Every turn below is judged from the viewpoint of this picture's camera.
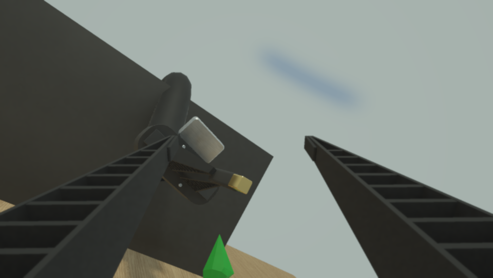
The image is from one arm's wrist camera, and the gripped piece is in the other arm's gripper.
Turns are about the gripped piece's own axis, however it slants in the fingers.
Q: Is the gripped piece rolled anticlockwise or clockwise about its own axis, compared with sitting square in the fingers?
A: Anticlockwise

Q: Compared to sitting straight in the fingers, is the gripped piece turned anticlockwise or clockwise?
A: Anticlockwise
